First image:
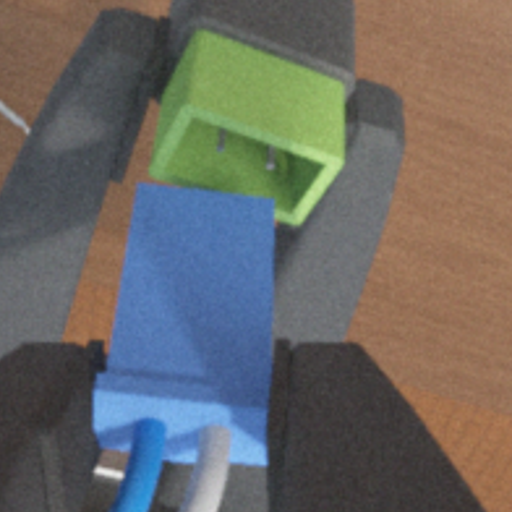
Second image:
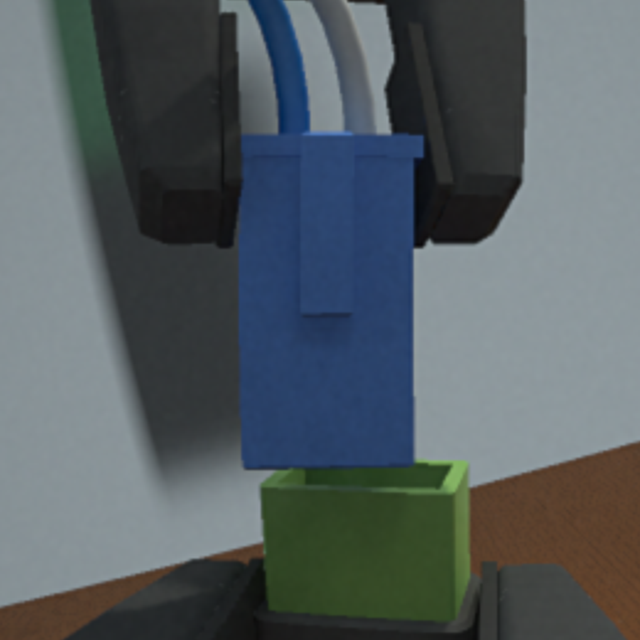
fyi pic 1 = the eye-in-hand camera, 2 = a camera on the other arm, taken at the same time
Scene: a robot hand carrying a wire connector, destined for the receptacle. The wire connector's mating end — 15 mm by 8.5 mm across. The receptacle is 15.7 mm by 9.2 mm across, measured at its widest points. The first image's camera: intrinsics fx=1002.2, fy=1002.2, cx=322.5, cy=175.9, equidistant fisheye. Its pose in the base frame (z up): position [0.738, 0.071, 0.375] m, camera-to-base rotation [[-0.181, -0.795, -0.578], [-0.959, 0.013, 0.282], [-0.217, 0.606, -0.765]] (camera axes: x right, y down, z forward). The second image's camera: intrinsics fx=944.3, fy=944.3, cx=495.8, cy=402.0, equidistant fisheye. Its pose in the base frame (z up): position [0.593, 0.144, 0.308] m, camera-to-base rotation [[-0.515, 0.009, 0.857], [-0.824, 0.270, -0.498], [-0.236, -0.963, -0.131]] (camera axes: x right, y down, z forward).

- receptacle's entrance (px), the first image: [244, 167]

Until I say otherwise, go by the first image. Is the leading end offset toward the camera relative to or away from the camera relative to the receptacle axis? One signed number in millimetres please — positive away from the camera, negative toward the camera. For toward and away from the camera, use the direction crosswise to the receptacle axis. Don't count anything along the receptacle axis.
+6

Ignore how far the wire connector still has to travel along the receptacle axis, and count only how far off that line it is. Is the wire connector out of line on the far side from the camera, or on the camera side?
On the far side from the camera, 6 mm.
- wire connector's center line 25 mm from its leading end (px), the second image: [326, 186]
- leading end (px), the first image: [202, 217]
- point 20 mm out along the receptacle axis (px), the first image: [230, 316]

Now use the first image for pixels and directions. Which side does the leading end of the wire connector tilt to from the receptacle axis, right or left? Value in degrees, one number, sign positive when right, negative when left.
-1
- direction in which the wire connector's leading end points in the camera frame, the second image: [0.00, 1.00, 0.08]
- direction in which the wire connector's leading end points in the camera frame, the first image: [-0.02, -0.64, 0.76]
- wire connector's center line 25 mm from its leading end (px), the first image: [186, 396]
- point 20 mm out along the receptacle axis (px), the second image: [362, 267]
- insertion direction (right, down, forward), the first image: [0.02, -0.72, 0.69]
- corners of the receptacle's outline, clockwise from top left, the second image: [276, 483], [304, 459], [453, 464], [439, 489]
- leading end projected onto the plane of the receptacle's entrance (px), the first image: [204, 199]

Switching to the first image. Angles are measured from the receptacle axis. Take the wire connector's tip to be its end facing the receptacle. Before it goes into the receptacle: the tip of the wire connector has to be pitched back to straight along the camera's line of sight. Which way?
Toward the lens

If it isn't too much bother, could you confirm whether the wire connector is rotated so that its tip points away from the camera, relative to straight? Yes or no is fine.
Yes
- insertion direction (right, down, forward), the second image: [0.00, 0.98, 0.19]

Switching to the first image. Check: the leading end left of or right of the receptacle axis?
left
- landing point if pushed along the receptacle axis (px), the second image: [329, 492]

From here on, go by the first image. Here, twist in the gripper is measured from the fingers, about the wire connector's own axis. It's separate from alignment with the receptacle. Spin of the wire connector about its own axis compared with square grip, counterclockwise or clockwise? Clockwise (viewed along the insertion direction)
clockwise
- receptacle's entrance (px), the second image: [367, 473]
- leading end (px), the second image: [328, 462]

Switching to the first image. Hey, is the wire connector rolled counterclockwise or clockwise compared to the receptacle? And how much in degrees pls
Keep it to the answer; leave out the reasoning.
counterclockwise, 16°
